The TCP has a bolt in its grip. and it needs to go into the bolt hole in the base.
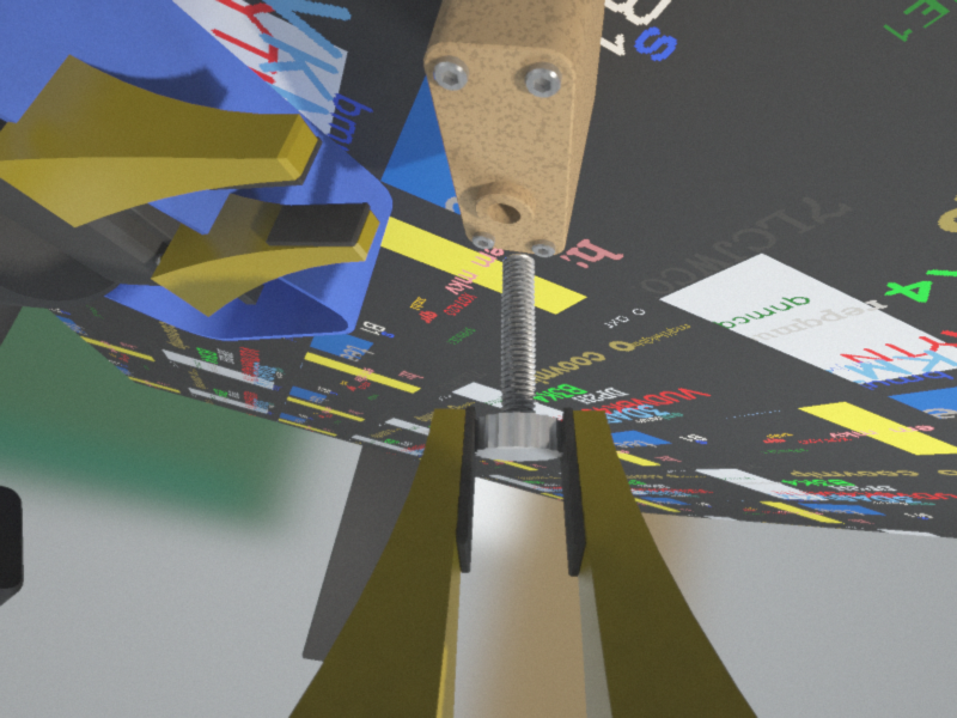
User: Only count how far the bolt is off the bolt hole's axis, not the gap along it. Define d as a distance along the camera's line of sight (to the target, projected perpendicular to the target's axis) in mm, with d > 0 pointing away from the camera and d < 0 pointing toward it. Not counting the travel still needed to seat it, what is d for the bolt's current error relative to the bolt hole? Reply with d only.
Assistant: 4.5

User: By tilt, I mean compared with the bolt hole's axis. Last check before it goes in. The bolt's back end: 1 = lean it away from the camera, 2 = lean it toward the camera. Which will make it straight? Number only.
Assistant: 1

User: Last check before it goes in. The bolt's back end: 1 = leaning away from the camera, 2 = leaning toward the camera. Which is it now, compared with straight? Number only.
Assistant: 2
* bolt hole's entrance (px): (503, 214)
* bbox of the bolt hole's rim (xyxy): [486, 203, 520, 223]
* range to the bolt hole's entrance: 13.7 cm
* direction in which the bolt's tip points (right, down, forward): [0.03, -0.95, 0.32]
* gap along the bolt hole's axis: 9.1 mm
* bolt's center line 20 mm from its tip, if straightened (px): (501, 336)
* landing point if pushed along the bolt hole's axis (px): (525, 229)
